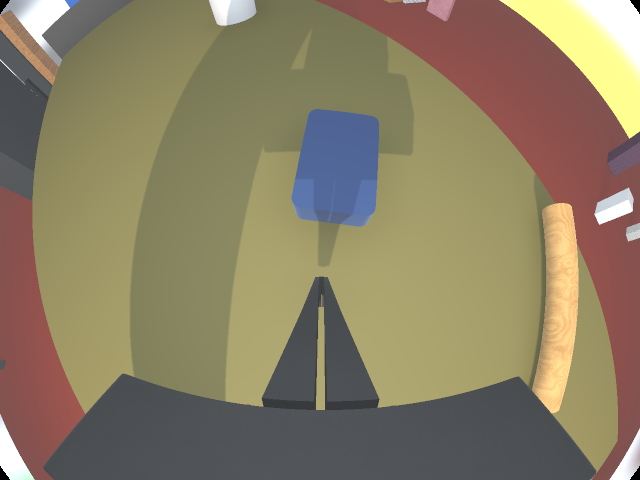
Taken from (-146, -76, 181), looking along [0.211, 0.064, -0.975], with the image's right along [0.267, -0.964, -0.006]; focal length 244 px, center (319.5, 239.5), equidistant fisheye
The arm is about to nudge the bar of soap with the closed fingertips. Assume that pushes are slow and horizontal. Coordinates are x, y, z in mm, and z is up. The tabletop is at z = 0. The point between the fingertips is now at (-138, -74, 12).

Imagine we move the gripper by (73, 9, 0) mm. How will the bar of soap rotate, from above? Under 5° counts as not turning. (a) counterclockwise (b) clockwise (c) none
c

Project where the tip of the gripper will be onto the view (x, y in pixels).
(335, 184)

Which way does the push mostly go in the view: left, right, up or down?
up
